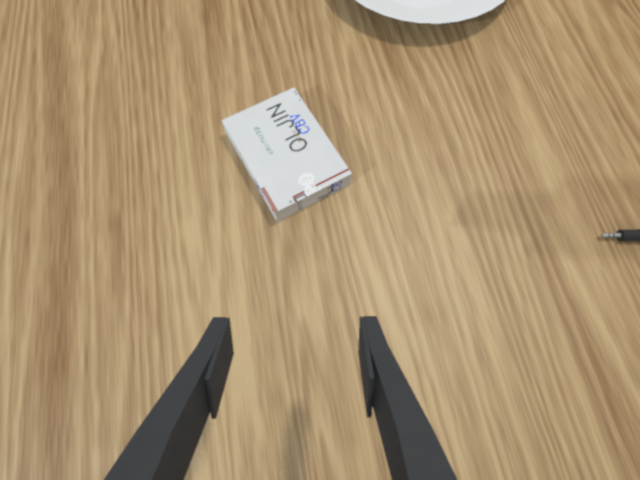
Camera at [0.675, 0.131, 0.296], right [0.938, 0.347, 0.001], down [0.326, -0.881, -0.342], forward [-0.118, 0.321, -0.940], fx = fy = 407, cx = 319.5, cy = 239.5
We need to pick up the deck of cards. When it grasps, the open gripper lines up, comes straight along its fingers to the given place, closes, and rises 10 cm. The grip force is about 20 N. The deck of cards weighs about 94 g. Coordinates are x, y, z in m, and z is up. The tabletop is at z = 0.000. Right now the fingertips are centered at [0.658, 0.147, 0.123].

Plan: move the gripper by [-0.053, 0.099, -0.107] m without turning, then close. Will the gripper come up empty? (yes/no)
yes

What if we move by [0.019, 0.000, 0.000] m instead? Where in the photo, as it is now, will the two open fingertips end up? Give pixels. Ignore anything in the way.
[275, 352] and [403, 351]

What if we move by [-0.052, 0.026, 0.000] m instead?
[150, 240] and [267, 239]

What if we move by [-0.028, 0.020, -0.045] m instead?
[216, 292] and [313, 292]

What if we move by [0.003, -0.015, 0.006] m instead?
[219, 372] and [355, 371]
